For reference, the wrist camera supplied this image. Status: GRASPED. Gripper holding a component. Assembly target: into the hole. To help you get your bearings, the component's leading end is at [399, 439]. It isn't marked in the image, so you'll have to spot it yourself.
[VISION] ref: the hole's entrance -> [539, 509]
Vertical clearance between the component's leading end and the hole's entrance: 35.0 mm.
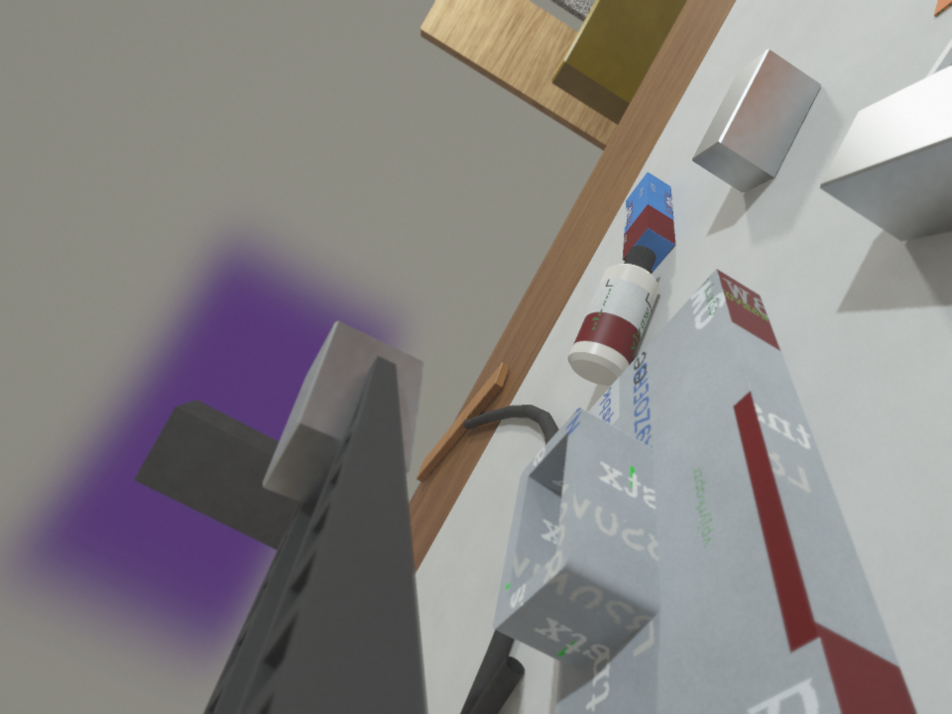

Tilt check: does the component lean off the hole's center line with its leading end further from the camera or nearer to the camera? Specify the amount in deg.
further, 8°
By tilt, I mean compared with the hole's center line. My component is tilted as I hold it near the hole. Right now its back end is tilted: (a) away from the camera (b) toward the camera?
b
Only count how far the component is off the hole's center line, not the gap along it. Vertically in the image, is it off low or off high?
Low
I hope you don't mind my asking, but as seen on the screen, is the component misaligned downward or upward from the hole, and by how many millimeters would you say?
Downward, 0.7 mm
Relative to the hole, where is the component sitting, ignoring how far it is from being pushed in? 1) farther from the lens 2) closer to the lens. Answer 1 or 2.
2
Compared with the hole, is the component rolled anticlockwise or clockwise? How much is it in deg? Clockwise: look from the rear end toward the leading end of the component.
anticlockwise, 6°
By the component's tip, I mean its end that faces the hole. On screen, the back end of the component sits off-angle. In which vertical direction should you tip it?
Up
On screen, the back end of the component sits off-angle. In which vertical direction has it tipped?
Down
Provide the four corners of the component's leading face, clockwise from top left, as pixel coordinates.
[424, 365], [410, 470], [370, 525], [391, 415]
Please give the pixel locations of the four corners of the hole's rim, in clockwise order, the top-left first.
[568, 430], [555, 554], [507, 600], [528, 476]
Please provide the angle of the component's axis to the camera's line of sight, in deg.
77°
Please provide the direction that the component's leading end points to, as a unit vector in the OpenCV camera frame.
[0.86, 0.43, 0.27]
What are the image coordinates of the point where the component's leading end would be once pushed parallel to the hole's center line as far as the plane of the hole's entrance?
[540, 513]
